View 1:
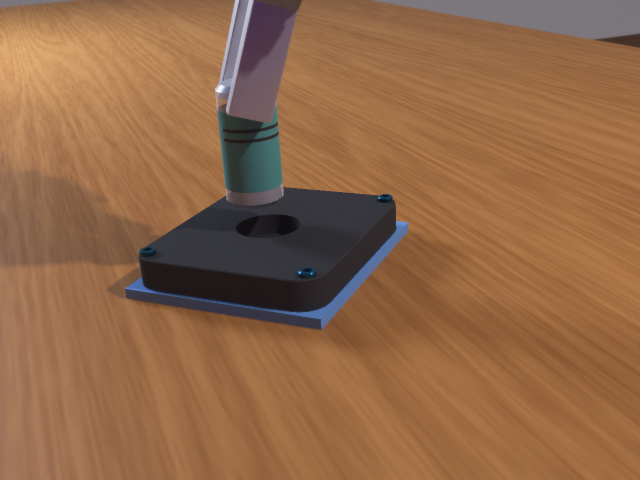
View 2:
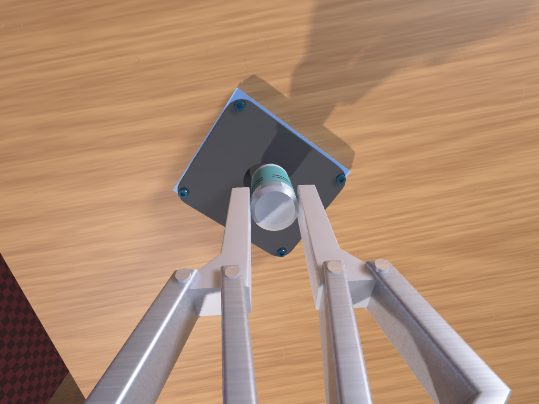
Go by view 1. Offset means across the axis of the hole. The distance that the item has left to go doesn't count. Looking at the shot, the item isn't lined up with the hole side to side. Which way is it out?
Left

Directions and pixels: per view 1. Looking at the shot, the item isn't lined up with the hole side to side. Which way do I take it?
Right

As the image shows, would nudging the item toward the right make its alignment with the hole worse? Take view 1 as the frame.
No

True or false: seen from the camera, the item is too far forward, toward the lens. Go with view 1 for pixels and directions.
False

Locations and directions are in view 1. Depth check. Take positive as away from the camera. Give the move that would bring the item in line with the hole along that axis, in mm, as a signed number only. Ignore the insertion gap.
-3.6
